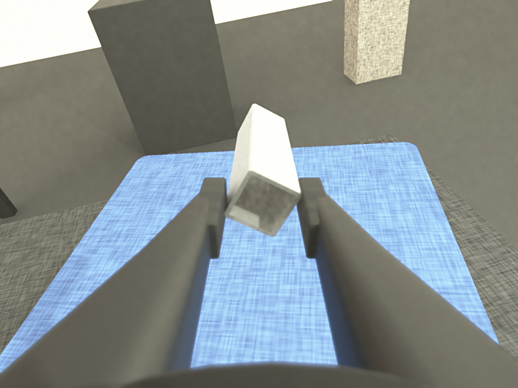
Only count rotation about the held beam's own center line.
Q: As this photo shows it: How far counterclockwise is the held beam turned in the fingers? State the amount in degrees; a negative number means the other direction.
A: -28
